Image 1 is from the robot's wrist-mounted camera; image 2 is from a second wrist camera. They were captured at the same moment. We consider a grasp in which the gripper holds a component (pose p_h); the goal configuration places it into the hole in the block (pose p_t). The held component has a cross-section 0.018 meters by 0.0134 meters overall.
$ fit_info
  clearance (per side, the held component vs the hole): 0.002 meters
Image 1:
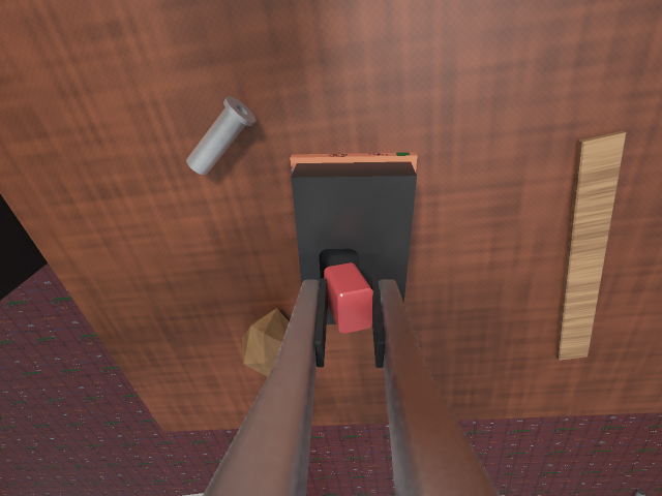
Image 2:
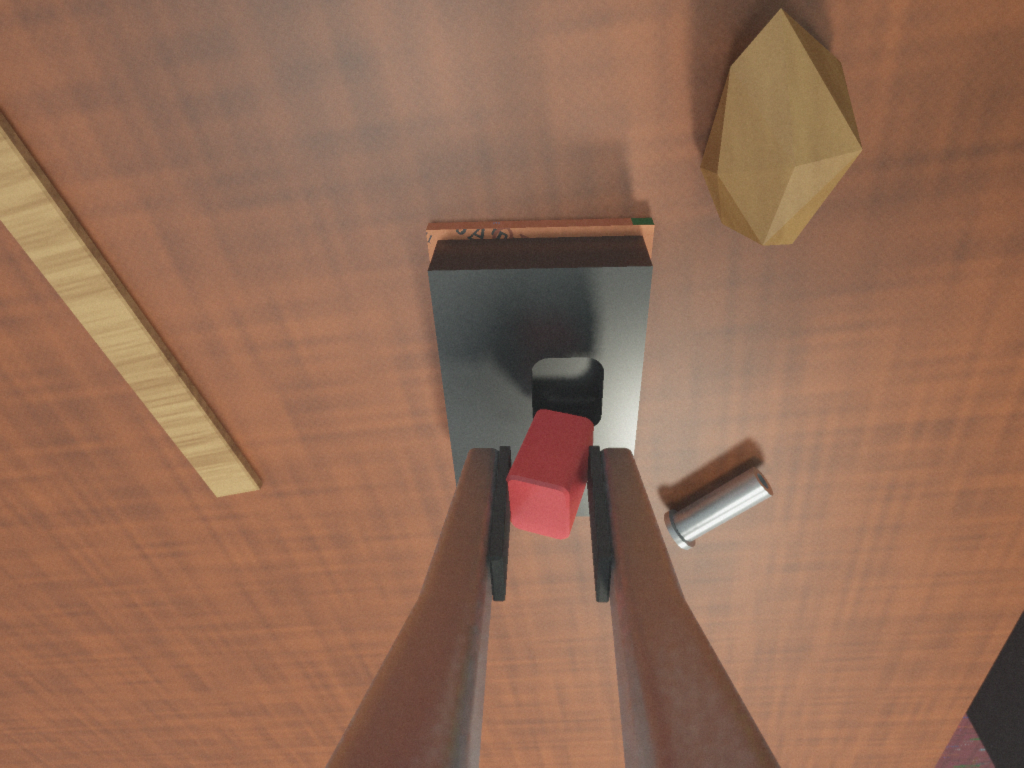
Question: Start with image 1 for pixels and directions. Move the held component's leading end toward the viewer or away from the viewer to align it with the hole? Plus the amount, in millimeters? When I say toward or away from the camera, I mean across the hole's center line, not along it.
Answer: 3 mm away
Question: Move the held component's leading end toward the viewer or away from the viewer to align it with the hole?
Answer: away
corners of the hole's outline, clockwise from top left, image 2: (530, 358), (605, 357), (600, 429), (532, 429)
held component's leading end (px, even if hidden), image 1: (340, 283)
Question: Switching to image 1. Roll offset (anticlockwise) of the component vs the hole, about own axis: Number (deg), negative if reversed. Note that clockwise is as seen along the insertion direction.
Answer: 0
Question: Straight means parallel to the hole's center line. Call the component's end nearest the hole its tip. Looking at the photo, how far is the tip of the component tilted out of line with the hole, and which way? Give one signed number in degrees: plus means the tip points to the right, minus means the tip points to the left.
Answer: -17°
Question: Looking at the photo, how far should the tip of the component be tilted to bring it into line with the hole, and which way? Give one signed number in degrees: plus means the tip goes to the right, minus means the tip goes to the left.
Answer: 17°
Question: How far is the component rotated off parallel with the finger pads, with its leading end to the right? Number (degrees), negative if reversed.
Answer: -17
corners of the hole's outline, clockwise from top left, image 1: (318, 248), (358, 248), (358, 288), (320, 288)
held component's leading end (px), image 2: (565, 439)
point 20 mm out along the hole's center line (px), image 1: (337, 298)
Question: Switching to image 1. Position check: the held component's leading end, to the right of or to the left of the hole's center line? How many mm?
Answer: 1 mm right
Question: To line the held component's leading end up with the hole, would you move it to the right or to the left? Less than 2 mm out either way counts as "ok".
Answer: ok
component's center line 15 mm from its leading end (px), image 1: (351, 303)
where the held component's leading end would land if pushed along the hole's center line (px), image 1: (340, 264)
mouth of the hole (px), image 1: (339, 269)
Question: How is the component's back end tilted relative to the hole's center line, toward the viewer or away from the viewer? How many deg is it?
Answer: 7° toward
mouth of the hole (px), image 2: (567, 395)
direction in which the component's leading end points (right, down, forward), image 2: [0.33, -0.65, 0.68]
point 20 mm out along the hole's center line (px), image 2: (570, 450)
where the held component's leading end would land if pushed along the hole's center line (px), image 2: (563, 403)
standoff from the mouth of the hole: 13 mm
